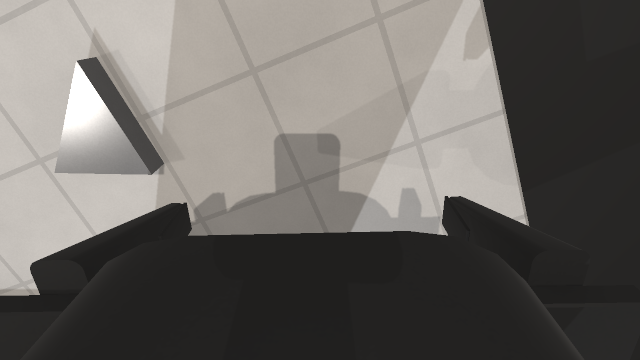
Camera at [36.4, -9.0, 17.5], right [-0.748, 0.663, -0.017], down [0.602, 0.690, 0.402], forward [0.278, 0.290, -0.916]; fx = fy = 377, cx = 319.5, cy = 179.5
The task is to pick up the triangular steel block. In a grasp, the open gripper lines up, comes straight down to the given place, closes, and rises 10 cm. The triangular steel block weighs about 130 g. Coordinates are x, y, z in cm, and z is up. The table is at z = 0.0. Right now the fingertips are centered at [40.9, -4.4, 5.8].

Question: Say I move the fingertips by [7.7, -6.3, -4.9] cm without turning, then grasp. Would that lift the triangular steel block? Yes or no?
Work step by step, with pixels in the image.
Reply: Open fingertips: [17, 171] and [201, 166]
Their height above the table: 1.0 cm
Way in: clear.
The fingers overlap it by 0.5 cm from their tips.
Width at the pads: 4.5 cm
Once gripped, the pads press on it head-on.
Weight: about 130 g
Center of mass: [103, 134], 1.5 cm horizontally from the middle of where it's gripped
The pads can hold that.
Answer: Yes

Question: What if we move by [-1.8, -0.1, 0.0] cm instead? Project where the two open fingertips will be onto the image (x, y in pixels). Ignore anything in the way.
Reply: [222, 185] and [486, 178]

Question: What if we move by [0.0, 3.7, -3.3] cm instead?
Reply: [275, 233] and [468, 229]
